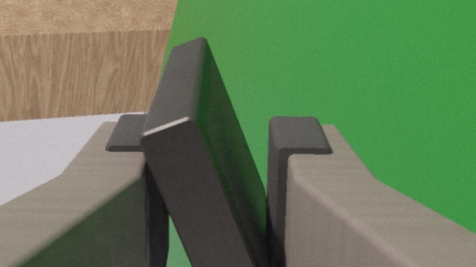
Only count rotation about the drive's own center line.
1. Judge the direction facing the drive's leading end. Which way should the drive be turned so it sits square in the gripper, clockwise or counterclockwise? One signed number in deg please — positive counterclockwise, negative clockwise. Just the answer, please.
+22
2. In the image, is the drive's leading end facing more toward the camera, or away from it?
away
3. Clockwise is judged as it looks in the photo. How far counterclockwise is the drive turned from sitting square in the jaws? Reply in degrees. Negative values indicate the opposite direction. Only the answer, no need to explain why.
+22
